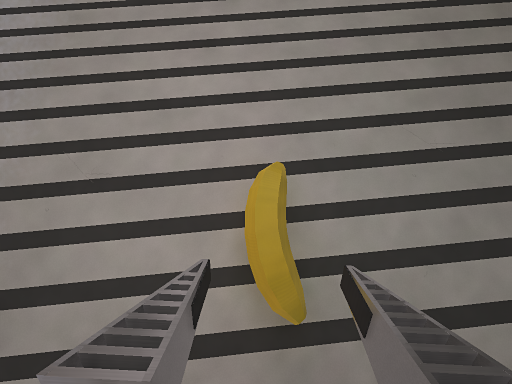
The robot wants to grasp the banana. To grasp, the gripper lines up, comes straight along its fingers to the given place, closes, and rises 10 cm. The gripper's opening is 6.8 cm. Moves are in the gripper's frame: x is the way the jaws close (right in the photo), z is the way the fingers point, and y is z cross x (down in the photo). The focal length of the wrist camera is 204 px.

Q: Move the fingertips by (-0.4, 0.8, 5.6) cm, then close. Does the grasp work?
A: Yes.

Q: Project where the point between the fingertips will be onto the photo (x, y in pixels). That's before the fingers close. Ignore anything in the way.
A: (265, 229)
